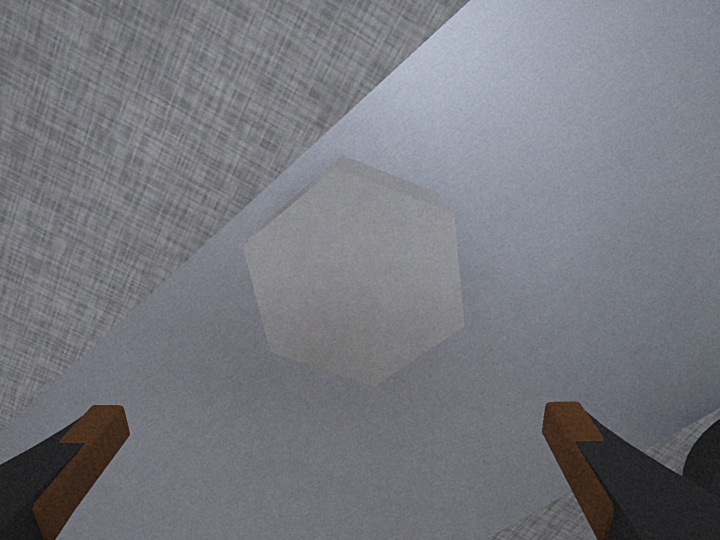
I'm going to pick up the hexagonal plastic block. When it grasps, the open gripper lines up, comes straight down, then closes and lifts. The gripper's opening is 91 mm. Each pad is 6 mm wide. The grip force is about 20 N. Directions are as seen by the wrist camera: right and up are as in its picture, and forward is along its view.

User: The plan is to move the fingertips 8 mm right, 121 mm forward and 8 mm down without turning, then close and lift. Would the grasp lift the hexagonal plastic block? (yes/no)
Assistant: no

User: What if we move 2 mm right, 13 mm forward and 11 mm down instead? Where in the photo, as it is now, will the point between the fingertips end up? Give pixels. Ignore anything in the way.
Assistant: (344, 446)

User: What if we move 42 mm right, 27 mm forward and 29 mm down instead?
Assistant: (489, 491)

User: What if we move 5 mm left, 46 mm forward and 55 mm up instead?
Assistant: (324, 200)

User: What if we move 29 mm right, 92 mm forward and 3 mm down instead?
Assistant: (414, 353)

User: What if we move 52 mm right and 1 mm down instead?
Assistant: (570, 423)

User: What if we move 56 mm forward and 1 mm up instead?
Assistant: (342, 362)

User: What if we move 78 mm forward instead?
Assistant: (344, 353)
